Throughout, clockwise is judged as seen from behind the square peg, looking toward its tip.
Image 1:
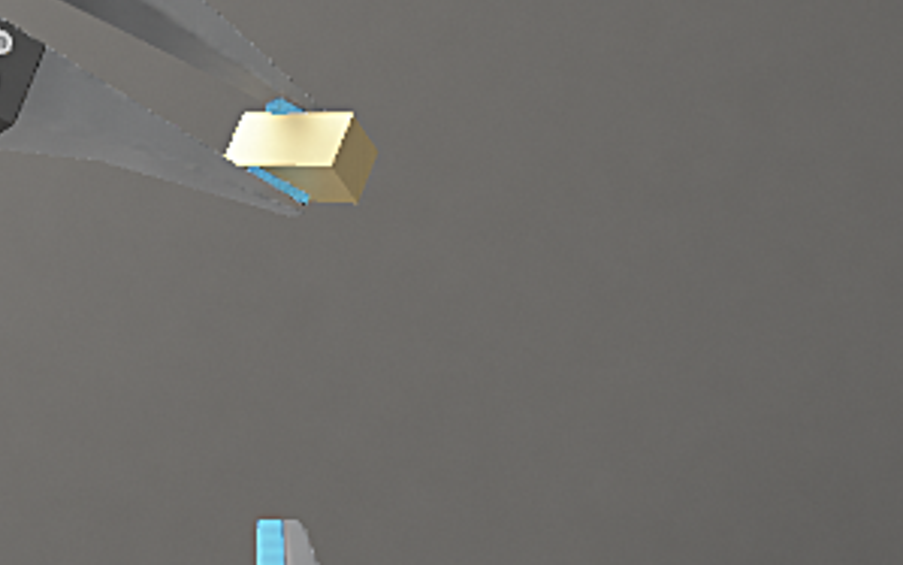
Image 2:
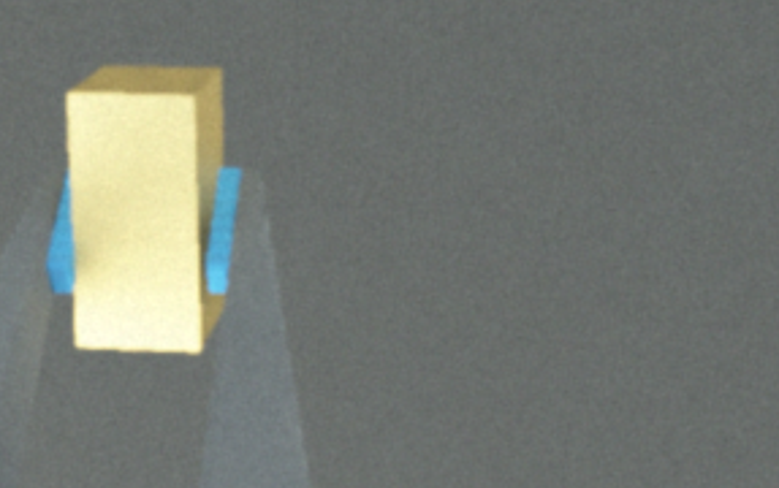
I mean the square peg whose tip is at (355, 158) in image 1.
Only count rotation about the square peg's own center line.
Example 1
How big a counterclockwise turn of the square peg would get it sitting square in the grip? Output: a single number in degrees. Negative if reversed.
-6
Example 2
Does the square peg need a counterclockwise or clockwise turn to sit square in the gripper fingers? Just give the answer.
clockwise
